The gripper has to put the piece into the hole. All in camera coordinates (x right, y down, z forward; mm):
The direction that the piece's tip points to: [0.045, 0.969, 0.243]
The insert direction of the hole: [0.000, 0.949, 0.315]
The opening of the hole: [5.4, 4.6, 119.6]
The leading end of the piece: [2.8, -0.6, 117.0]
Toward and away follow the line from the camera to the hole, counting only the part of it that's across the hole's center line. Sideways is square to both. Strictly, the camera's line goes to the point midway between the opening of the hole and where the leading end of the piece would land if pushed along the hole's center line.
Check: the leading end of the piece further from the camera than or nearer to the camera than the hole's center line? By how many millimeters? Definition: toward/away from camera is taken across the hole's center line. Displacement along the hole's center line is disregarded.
nearer, 0.9 mm
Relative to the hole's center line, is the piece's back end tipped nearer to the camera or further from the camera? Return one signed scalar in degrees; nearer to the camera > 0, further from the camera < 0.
-4
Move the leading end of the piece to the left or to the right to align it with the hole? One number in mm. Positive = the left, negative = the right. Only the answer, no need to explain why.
-2.6
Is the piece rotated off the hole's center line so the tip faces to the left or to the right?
right
